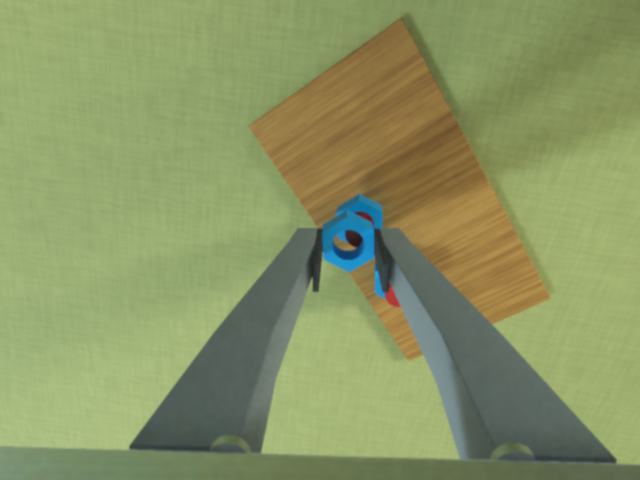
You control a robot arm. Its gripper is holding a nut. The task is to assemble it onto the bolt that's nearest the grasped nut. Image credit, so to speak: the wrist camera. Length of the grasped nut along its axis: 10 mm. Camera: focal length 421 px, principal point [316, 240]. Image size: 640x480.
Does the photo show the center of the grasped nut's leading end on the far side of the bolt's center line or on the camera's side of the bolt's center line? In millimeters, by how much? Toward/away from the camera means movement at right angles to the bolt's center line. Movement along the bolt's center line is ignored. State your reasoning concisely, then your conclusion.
Leading end at [347, 236], bolt at [359, 235]
Gap along the axis ≈ 0.9 mm
Pushed straight on, it lands at [347, 235]
Its miss has a component of 0.9 px away from the camera
Scale that way ≈ 2.32 px/mm
Offset = 0.9 / 2.32 = 0.4 mm
=> far side, 0.4 mm

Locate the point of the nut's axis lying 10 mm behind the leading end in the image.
[348, 245]

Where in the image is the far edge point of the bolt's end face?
[358, 248]

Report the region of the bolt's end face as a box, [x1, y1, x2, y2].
[345, 221, 374, 248]

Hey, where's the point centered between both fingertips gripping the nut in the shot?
[348, 239]

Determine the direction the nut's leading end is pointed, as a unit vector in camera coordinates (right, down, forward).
[0.05, -0.33, 0.94]

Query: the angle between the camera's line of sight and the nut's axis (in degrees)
19°
